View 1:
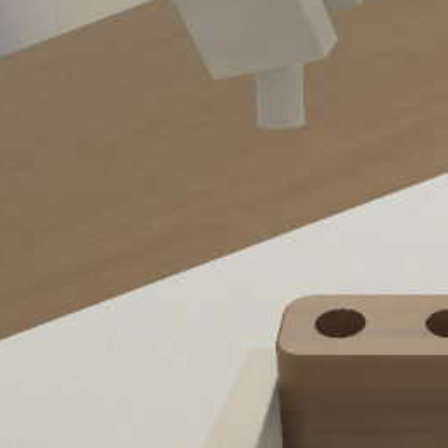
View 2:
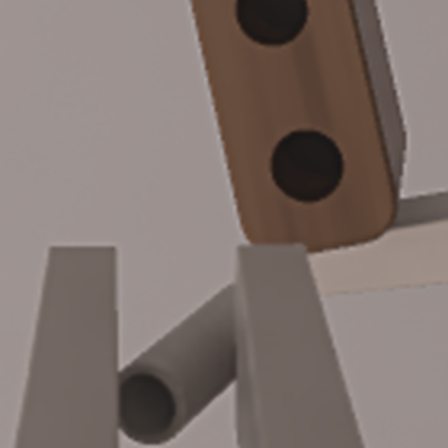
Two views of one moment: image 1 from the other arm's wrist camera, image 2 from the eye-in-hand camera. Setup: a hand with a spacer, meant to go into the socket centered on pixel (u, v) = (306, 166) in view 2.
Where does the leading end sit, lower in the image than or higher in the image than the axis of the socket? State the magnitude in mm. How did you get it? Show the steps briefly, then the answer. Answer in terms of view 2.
Leading end at (246, 317), socket at (306, 166)
Gap along the axis ≈ 28.7 mm
Pushed straight in, it lands at (273, 251)
Its miss has a component of 86.1 px toward the bottom of the picture
Scale that way ≈ 10.11 px/mm
Offset = 86.1 / 10.11 = 8.5 mm
So: Lower, 8.5 mm
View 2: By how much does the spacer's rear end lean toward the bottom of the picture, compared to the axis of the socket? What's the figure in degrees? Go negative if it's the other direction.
3
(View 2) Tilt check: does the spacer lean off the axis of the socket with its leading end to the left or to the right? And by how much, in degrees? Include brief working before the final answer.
Leading end at (246, 317)
20 mm back along its center line: (164, 388)
If it were straight, that would be at (222, 377)
The difference has a component of 59.1 px to the left
At about 12.86 px/mm, that's 59.1 / 12.86 = 4.6 mm
Its rear end leans asin(4.6 / 20) = 13° that way, so its leading end points to the right
So: Right, 13°
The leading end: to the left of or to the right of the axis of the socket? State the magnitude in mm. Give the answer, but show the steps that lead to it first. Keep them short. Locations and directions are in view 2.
Leading end at (246, 317), socket at (306, 166)
Gap along the axis ≈ 28.7 mm
Pushed straight in, it lands at (273, 251)
Its miss has a component of 34.0 px to the left
Scale that way ≈ 10.08 px/mm
Offset = 34.0 / 10.08 = 3.4 mm
So: Left, 3.4 mm
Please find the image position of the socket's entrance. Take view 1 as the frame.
(340, 323)
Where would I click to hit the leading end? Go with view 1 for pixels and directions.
(280, 124)
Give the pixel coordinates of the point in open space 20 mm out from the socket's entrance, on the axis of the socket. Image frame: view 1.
(334, 198)
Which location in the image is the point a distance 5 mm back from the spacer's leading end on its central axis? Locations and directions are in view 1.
(279, 88)
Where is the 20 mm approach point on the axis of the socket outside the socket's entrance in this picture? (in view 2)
(292, 201)
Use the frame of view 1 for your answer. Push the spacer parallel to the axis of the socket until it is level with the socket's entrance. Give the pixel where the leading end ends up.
(292, 302)
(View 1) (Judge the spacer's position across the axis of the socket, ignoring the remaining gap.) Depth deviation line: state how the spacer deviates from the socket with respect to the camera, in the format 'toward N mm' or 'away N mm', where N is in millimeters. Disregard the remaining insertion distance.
away 6.2 mm
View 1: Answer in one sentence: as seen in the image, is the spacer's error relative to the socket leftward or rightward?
Its error is leftward.
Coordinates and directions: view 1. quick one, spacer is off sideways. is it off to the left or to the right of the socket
to the left
